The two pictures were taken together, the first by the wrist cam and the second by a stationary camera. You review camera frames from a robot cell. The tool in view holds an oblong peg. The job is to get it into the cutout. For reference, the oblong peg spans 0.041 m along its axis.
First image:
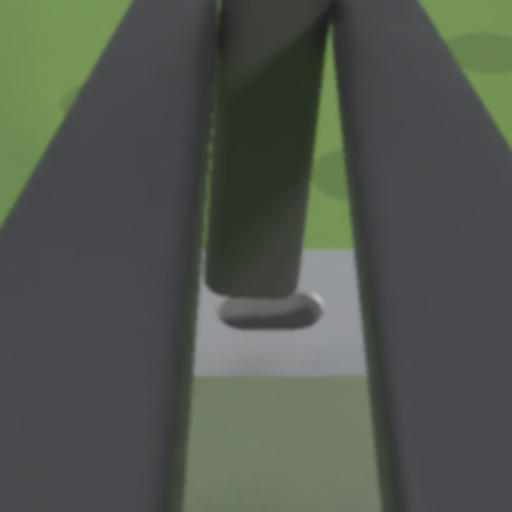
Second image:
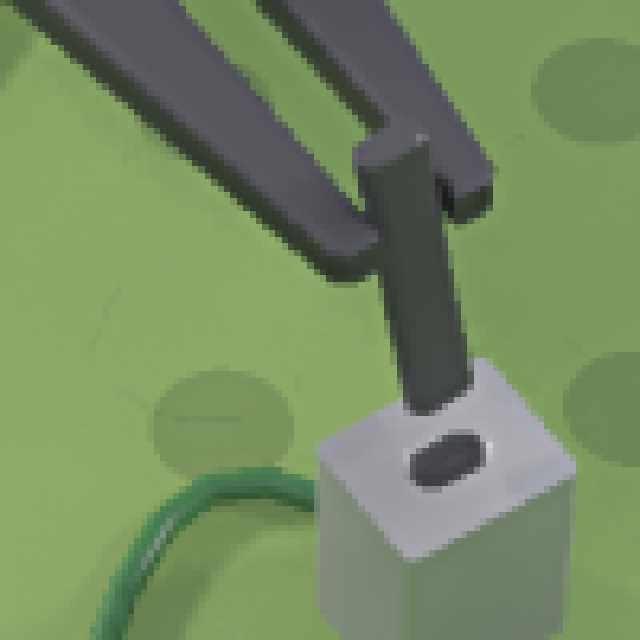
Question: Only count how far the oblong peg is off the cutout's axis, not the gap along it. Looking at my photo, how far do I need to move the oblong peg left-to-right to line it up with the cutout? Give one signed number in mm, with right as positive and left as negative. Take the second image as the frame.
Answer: +1.2 mm

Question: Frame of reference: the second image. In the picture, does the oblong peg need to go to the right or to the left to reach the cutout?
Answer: It needs to go to the right.

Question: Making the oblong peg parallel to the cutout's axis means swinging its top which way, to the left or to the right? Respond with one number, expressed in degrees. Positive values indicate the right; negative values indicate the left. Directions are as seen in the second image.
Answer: +9

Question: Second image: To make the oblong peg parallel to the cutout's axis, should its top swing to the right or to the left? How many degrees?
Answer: Right, 9 deg

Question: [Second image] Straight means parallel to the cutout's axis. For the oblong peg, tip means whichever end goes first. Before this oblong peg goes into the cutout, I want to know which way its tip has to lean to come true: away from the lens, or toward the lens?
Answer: Away from the lens

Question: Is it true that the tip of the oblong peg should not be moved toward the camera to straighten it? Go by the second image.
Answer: Yes

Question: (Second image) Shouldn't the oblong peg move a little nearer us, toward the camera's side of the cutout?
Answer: Yes

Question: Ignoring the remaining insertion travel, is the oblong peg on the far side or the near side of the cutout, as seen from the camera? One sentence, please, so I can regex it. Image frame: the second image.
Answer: It is on the far side.
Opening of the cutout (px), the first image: [270, 308]
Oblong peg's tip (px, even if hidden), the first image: [250, 283]
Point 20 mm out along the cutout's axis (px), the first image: [267, 130]
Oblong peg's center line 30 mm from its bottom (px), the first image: [275, 14]
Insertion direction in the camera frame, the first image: [0.01, 0.91, 0.42]
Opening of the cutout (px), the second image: [447, 458]
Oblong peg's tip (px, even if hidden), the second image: [439, 393]
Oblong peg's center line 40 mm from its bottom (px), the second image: [388, 144]
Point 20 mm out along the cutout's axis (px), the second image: [451, 349]
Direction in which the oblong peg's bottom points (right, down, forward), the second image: [0.17, 0.54, 0.82]
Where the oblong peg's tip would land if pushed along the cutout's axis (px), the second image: [438, 426]
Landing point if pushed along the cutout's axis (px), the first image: [252, 336]
